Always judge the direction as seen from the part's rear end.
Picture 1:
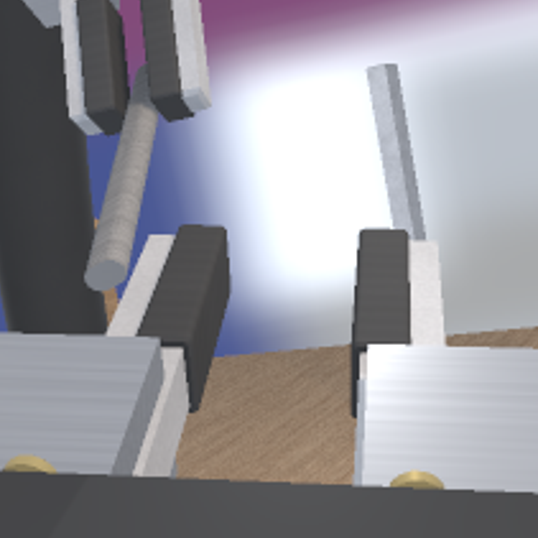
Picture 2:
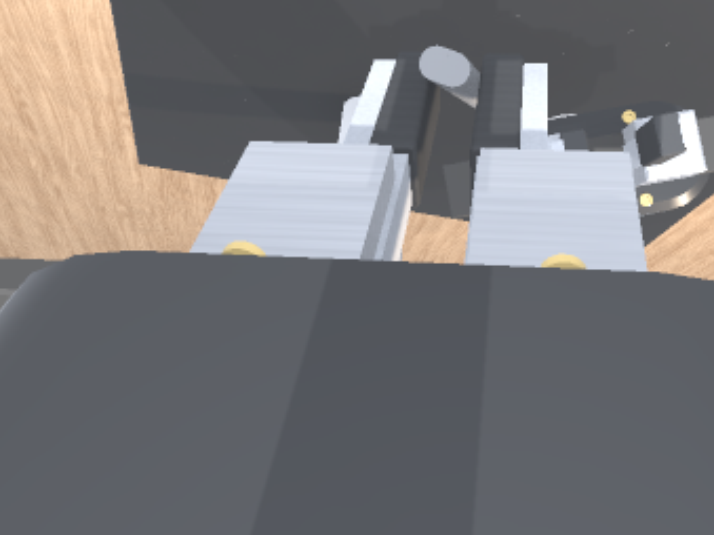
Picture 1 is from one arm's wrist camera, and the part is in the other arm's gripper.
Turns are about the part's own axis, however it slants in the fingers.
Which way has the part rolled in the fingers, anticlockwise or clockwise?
clockwise

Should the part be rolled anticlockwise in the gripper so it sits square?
yes
